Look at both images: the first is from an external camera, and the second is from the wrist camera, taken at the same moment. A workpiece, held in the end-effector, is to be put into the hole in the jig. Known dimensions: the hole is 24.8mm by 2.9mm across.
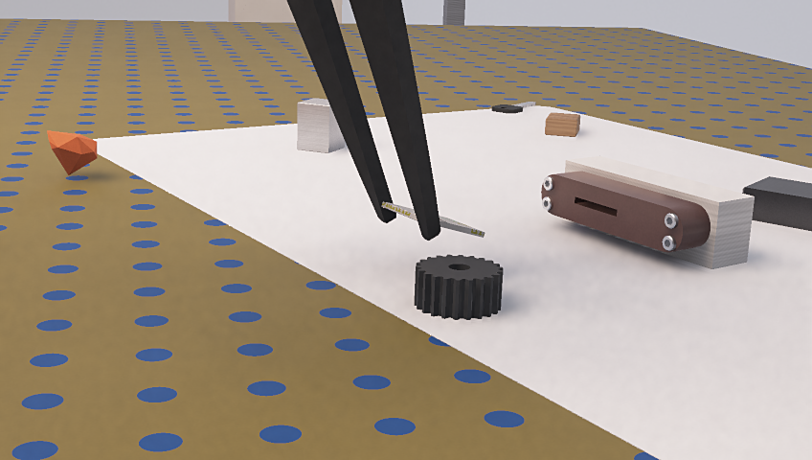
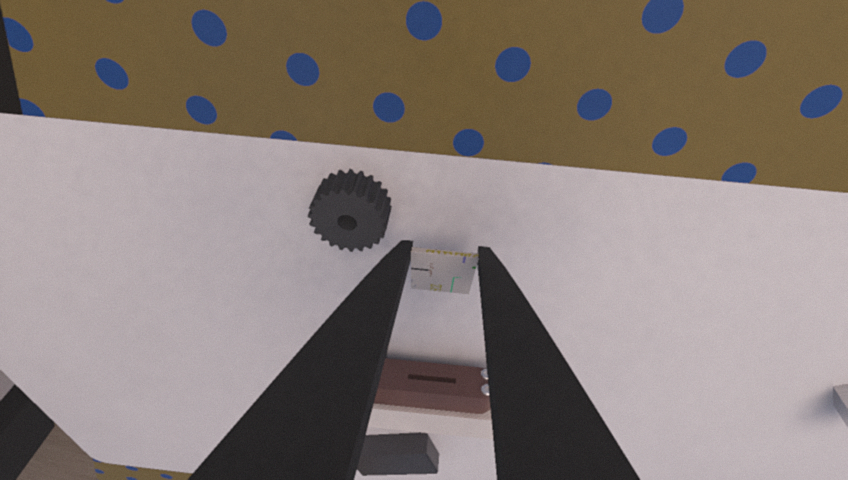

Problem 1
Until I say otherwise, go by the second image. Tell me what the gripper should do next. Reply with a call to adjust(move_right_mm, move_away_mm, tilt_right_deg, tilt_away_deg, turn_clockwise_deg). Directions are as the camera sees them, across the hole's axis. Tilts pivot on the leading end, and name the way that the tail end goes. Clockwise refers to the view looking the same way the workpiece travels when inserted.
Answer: adjust(-0.6, -0.7, -1, 18, 0)
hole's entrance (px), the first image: [595, 206]
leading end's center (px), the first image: [465, 227]
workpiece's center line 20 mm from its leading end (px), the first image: [425, 217]
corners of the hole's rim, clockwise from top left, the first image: [575, 196], [617, 209], [616, 216], [574, 203]
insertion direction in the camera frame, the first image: [0.82, -0.12, 0.56]
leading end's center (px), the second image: [440, 289]
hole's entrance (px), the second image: [432, 378]
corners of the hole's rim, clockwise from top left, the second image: [408, 373], [456, 378], [456, 383], [407, 378]
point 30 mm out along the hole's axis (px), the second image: [434, 344]
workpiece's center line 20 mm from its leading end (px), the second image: [443, 267]
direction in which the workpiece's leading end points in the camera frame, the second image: [-0.02, 0.50, 0.86]
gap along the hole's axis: 67 mm
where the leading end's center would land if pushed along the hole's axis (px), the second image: [433, 377]
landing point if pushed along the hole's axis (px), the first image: [594, 207]
